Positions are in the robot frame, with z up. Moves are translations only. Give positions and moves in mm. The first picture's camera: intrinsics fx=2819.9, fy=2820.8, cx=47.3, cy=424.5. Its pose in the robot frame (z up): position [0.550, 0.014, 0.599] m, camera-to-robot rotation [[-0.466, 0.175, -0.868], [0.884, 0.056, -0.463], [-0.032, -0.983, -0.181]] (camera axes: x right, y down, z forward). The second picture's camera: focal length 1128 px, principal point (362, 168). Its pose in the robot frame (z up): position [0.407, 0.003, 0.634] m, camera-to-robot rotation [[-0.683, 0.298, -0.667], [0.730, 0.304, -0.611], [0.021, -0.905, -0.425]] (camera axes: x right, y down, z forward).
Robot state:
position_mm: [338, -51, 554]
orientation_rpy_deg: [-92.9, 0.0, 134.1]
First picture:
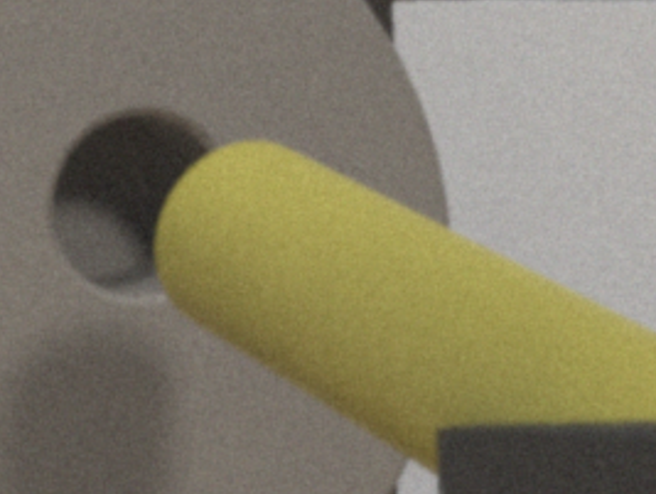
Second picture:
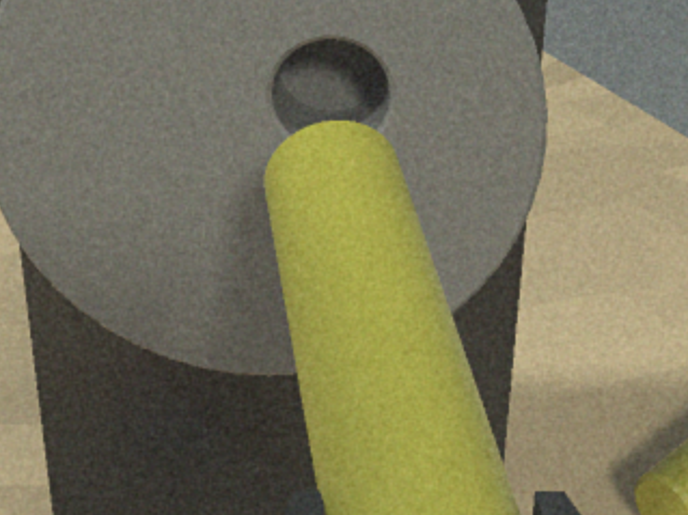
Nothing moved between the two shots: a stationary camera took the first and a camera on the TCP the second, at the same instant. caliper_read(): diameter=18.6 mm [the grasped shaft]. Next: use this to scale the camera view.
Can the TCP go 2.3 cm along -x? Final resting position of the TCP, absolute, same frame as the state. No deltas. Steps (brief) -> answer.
Now at [338, -51, 554]
Move by [-23, 0, 0]
x: 338 - 23 = 315
y: -51 + 0 = -51
z: 554 + 0 = 554
So: [315, -51, 554]

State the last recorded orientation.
[-92.9, 0.0, 134.1]
